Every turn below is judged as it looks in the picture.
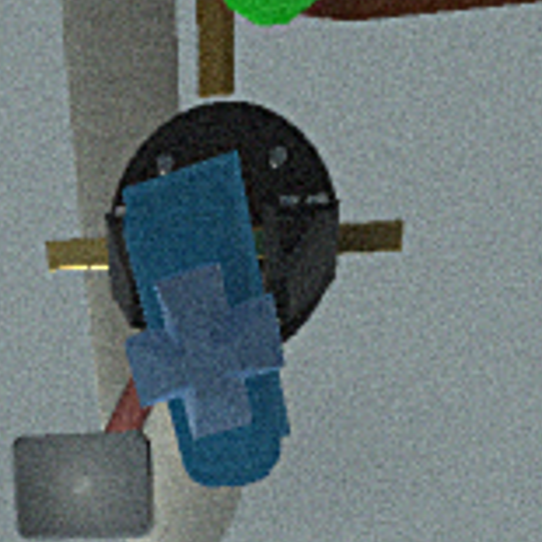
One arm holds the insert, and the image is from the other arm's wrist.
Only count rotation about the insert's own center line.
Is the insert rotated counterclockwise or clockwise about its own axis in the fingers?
counterclockwise
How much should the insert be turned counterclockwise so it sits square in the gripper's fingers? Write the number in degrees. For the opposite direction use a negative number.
-13
